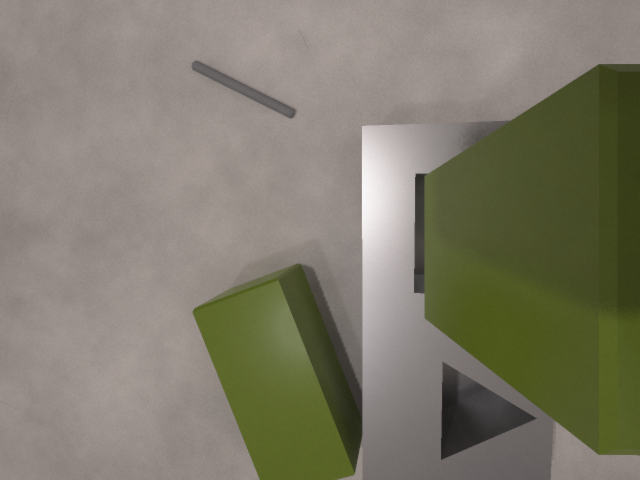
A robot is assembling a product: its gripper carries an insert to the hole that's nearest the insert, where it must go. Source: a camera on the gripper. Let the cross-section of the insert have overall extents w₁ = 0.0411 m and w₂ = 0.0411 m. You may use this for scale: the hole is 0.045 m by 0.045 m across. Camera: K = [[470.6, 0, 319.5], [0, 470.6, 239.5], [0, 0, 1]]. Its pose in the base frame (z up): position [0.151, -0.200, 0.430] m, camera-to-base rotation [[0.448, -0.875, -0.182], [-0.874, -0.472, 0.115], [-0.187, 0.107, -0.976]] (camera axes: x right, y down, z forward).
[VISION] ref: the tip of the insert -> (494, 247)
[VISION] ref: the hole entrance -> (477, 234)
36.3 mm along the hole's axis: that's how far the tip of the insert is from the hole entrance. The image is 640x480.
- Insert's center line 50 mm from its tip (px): (592, 251)
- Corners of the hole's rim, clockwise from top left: (415, 173), (545, 171), (540, 296), (413, 293)
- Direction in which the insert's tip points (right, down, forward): [0.01, 0.00, 1.00]
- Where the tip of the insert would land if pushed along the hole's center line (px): (477, 235)
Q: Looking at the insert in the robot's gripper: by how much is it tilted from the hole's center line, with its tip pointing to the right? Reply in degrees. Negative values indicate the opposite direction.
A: -10
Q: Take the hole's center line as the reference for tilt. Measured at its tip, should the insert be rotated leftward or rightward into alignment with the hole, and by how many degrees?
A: Rightward, 10°
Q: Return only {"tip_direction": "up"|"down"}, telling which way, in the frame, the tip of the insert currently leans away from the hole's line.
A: {"tip_direction": "down"}
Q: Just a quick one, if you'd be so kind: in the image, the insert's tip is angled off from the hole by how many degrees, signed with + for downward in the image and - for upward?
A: +6°
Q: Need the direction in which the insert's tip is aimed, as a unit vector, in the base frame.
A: [-0.18, 0.11, -0.98]
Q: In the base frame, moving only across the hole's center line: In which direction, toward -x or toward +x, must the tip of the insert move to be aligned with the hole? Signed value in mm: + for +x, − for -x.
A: +0.1
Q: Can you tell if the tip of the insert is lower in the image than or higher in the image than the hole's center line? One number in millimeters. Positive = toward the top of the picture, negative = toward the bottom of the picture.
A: -0.2
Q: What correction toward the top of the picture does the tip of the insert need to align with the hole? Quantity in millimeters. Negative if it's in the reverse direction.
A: +0.2
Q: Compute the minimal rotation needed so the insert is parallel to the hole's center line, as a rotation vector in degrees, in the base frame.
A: [-6, -10, 0]
